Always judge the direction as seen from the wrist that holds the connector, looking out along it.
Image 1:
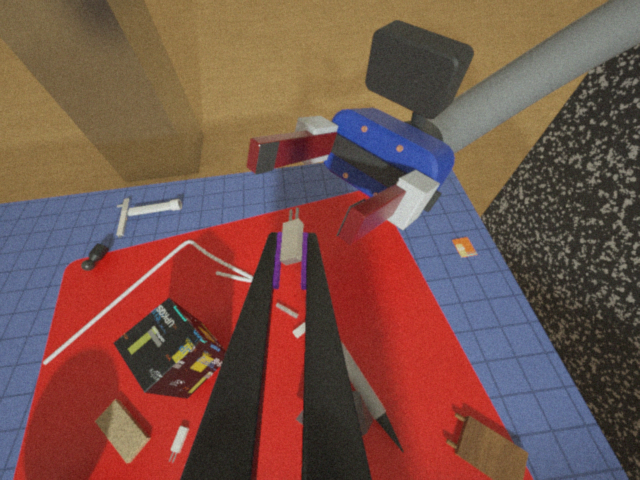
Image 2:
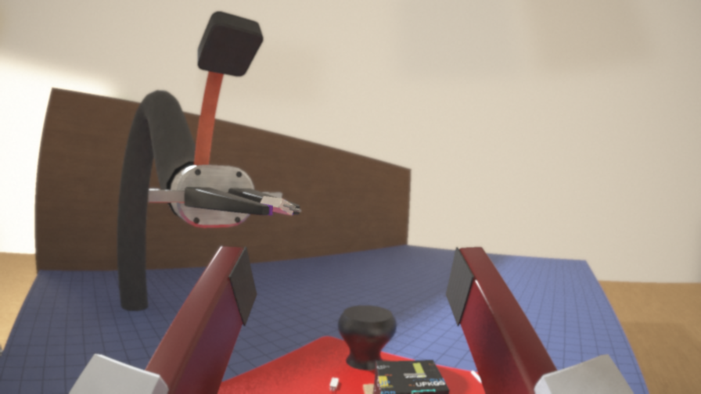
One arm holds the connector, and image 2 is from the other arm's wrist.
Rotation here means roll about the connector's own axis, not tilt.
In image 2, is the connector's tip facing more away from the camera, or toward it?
toward

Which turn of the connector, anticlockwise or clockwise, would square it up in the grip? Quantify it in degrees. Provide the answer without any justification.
27° clockwise

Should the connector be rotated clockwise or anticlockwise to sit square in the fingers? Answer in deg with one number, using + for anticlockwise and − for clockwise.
-27
